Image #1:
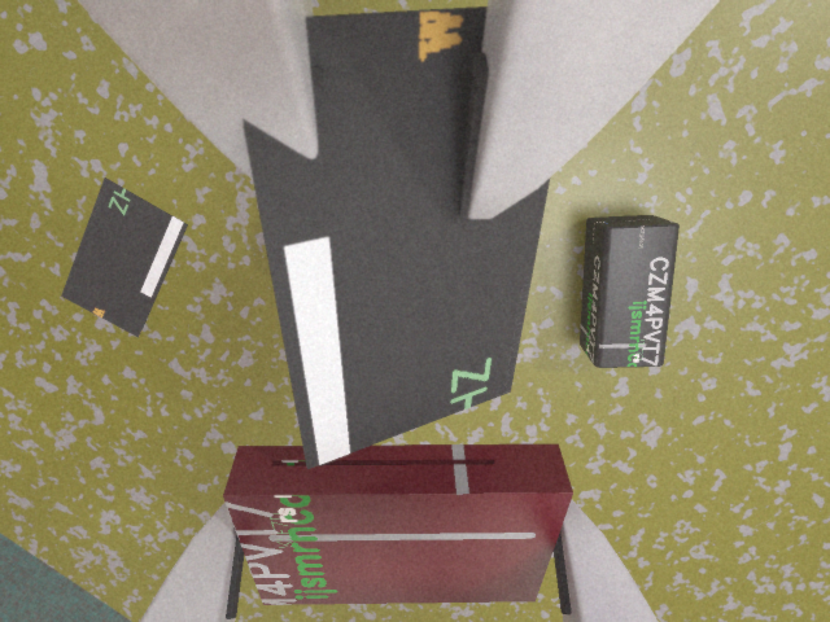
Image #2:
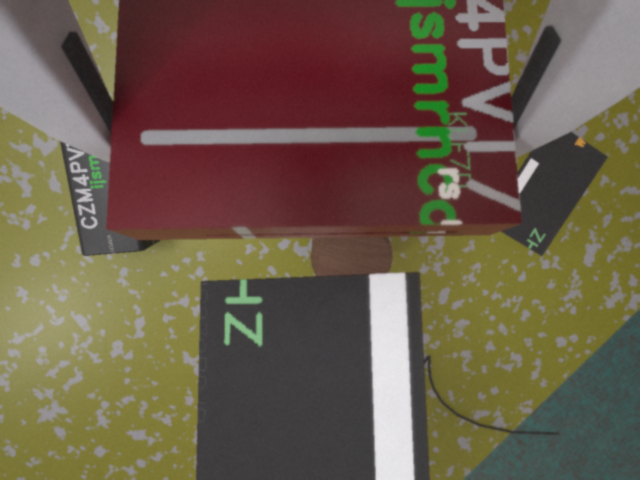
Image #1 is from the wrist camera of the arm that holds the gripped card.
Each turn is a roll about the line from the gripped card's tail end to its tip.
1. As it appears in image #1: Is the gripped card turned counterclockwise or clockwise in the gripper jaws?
counterclockwise
